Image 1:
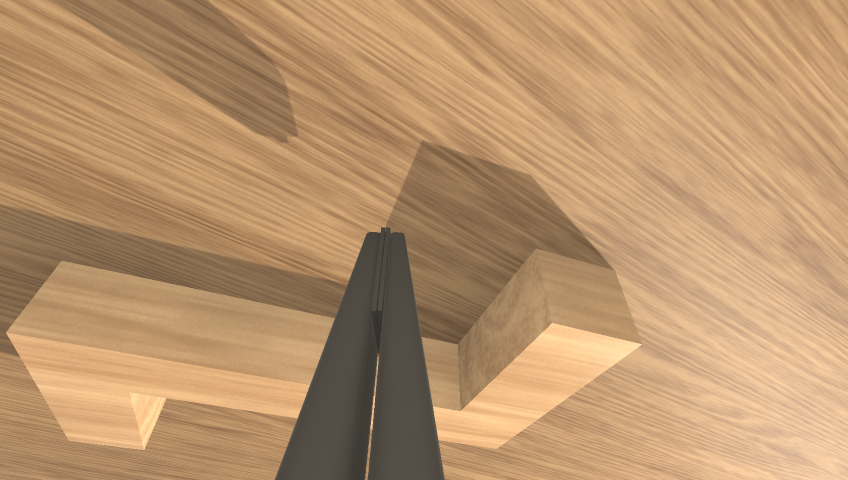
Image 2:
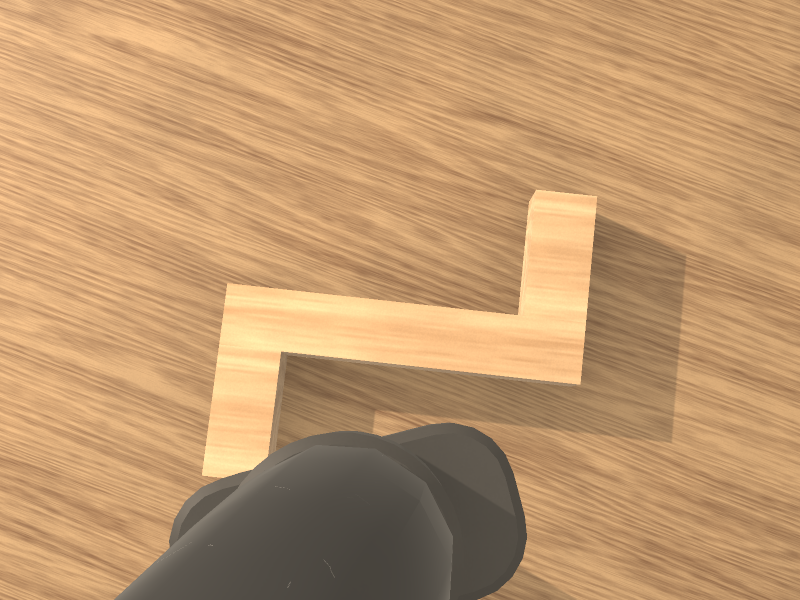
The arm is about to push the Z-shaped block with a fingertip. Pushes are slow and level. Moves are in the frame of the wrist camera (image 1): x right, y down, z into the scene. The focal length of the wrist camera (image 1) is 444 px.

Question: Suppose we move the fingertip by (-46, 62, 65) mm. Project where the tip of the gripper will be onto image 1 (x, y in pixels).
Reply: (281, 409)

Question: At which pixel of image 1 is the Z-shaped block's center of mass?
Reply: (306, 366)

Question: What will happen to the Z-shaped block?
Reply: It slides along with almost no turn.

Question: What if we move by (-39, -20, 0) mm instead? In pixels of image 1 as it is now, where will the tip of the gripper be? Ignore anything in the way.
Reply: (222, 170)

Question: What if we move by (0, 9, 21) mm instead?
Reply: (394, 284)

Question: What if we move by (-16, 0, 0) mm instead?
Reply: (318, 253)

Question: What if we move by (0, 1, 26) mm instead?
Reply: (395, 254)
